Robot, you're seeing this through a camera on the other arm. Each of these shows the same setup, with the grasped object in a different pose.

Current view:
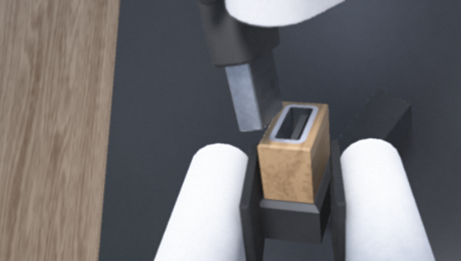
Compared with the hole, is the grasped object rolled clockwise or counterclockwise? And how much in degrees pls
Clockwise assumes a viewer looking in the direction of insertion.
1.8 degrees clockwise
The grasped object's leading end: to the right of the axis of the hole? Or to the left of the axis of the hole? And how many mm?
6.1 mm left
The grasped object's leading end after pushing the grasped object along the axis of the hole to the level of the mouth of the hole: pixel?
(265, 139)
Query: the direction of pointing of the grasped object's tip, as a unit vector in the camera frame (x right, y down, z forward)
[0.16, 0.88, 0.45]

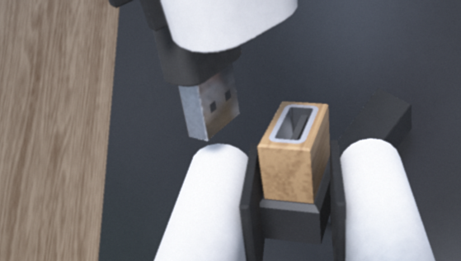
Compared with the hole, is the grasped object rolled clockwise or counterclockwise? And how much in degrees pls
11.6 degrees clockwise
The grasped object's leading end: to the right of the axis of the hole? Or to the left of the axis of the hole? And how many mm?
15.8 mm left
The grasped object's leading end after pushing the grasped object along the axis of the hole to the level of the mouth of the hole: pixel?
(215, 127)
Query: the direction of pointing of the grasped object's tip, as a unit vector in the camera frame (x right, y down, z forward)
[0.04, 0.80, 0.60]
